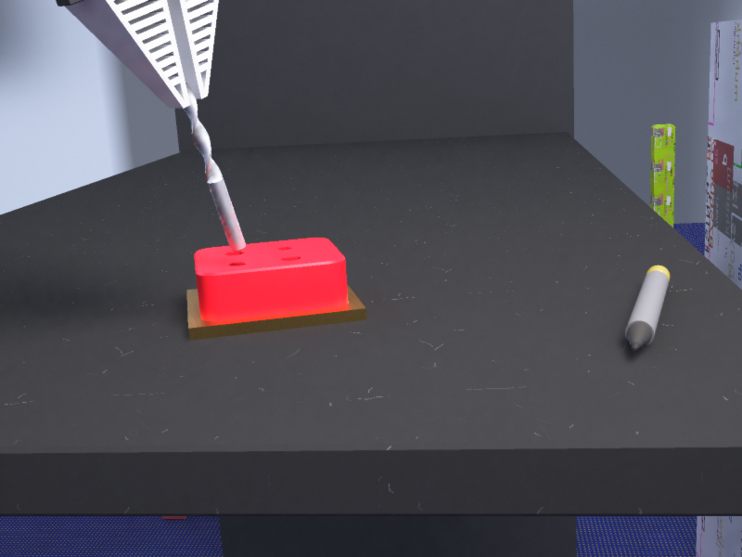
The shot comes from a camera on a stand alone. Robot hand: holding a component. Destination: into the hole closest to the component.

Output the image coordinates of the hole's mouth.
[237, 263]
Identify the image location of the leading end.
[238, 248]
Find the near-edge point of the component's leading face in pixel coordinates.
[239, 251]
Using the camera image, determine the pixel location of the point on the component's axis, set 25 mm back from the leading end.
[224, 207]
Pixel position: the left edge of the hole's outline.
[229, 264]
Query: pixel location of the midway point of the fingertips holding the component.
[188, 101]
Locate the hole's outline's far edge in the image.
[237, 262]
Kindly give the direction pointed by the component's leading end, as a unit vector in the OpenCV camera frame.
[0.23, 0.86, 0.45]
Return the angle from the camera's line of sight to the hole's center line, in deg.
77.8
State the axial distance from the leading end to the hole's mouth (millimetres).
8.8
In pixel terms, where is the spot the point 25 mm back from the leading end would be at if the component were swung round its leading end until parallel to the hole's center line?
[234, 203]
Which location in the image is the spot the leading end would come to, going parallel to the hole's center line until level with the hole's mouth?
[240, 264]
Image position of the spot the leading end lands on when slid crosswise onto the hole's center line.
[236, 248]
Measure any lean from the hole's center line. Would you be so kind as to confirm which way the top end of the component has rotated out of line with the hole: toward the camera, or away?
Toward
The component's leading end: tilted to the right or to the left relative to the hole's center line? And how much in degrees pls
12.5° right
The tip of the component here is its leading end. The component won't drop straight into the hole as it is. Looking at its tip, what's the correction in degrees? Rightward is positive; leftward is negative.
-12.5°
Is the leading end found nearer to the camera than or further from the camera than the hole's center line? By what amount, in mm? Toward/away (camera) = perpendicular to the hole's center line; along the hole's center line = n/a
Unclear from this view: probably between 10.0 mm nearer and 1.0 mm further. A closer look or another angle would help.
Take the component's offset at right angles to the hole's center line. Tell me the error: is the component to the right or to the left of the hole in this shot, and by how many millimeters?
To the right, 1.4 millimeters
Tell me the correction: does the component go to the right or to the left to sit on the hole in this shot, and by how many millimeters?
To the left, 1.4 millimeters
